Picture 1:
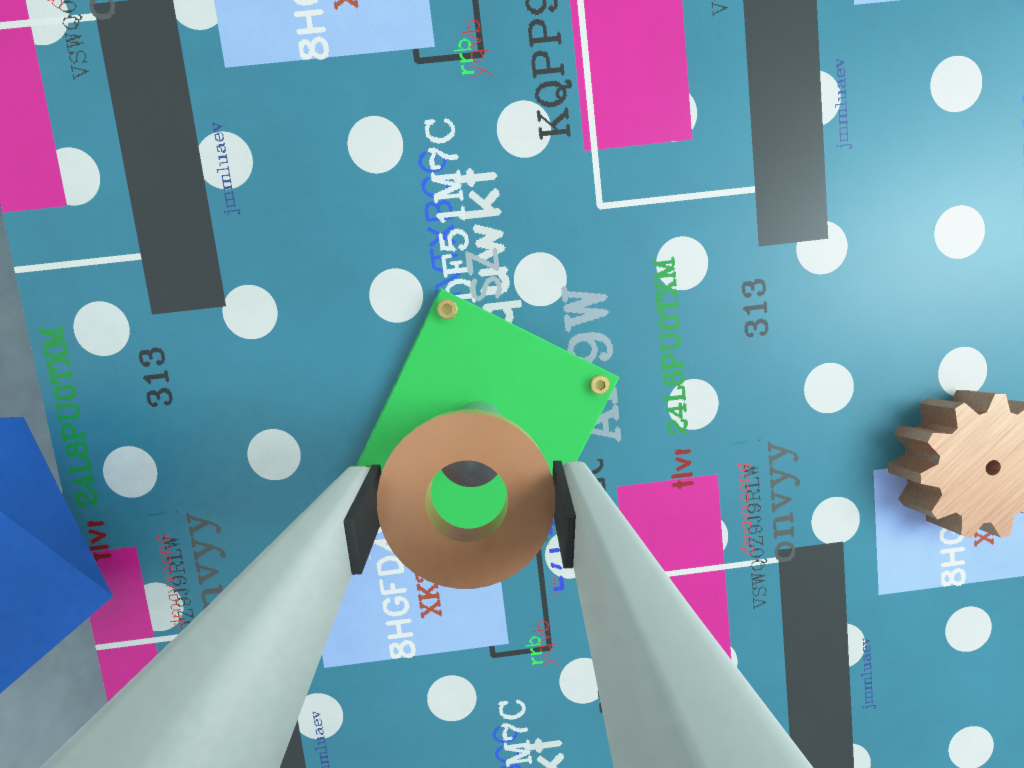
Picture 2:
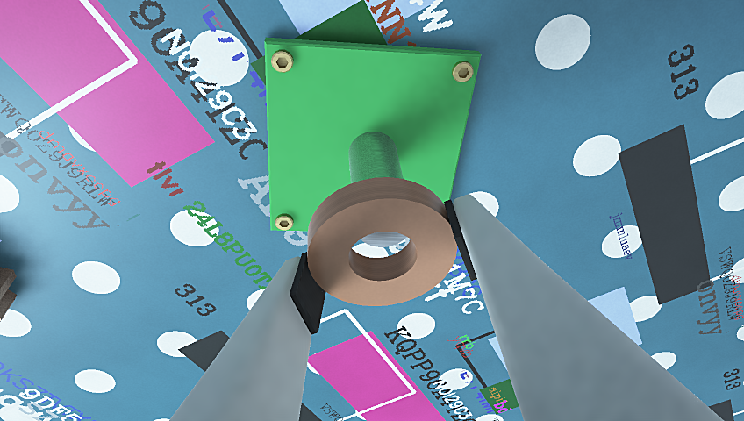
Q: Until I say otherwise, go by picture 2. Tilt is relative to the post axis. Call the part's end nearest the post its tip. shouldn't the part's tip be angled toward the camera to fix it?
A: no
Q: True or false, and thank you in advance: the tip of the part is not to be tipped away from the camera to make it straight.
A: False
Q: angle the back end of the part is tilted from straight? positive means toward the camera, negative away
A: -4°
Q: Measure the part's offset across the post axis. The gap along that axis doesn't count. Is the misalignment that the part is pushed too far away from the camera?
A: No
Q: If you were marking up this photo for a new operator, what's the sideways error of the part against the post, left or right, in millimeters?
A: Left, 1.6 mm
